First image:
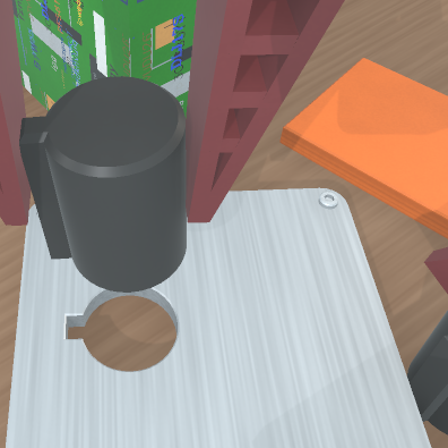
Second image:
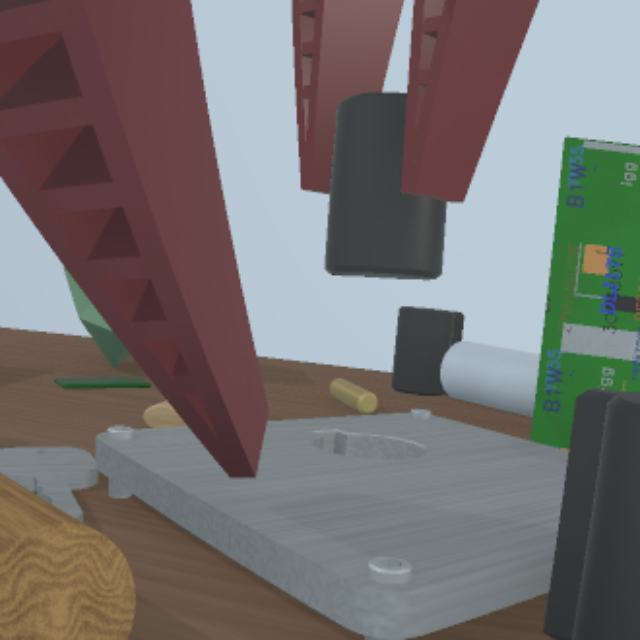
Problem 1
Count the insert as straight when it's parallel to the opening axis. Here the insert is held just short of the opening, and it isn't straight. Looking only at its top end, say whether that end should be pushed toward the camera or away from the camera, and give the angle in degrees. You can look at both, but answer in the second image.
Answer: Toward the camera, 2°
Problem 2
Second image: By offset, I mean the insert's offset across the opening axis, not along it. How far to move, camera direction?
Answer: 1.2 mm away from the camera.
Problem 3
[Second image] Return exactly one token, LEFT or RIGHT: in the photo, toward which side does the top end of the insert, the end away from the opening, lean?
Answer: LEFT
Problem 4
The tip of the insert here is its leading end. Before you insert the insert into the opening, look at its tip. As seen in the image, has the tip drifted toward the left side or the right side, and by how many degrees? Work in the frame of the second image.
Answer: The right side, 2 degrees
